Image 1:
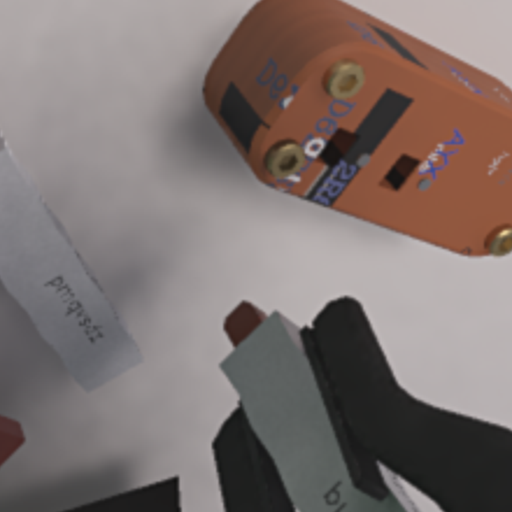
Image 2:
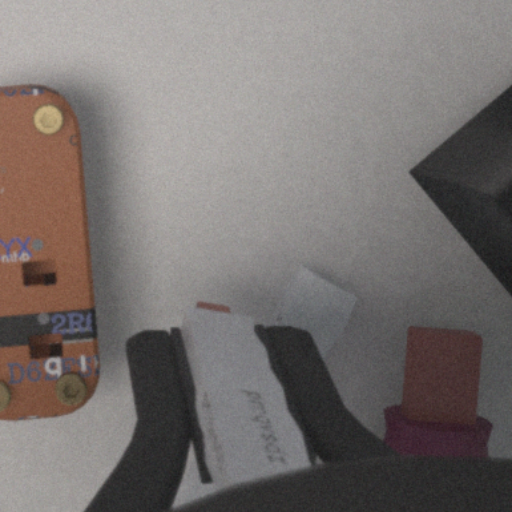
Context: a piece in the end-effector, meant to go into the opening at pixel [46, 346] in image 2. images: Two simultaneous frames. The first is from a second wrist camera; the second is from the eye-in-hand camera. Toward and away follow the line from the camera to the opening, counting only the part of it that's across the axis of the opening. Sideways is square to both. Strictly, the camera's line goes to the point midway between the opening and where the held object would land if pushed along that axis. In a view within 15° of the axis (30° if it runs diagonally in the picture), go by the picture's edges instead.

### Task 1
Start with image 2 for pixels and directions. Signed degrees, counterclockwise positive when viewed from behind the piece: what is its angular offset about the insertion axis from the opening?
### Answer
-14
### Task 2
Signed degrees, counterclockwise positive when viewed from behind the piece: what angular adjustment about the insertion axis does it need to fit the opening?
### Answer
+14
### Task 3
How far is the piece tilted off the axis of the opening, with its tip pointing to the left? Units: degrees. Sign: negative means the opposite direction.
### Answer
-6
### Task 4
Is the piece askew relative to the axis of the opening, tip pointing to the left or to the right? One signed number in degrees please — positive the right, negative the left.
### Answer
6
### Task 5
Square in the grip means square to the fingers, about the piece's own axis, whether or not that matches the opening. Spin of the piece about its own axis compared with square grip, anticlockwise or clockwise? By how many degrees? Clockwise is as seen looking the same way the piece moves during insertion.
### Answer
10° clockwise
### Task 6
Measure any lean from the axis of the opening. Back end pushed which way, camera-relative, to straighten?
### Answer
Toward the camera.
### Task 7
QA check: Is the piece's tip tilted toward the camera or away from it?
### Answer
The tip is tilted 5° toward the camera.
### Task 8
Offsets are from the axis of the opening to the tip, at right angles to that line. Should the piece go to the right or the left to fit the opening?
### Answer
It should go to the left.
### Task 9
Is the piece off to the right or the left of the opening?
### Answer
It's off to the right.
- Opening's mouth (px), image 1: (337, 149)
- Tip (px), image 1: (239, 312)
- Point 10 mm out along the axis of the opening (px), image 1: (375, 195)
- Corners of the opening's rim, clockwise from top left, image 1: (339, 128), (360, 136), (334, 169), (313, 161)
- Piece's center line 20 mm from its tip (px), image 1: (299, 411)
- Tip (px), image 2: (209, 310)
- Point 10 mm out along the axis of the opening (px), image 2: (47, 368)
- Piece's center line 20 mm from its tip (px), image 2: (227, 364)
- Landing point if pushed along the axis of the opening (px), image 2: (209, 309)
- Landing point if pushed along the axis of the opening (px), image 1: (238, 310)
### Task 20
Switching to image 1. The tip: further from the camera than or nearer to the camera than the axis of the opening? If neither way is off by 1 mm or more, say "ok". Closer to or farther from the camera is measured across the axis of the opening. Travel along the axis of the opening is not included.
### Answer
Further
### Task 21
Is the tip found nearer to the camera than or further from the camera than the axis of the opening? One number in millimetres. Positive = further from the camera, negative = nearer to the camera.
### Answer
16.7
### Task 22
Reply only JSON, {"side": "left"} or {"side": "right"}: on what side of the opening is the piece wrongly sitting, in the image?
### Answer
{"side": "left"}
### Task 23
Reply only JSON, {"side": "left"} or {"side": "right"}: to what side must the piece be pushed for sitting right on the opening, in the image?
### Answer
{"side": "right"}
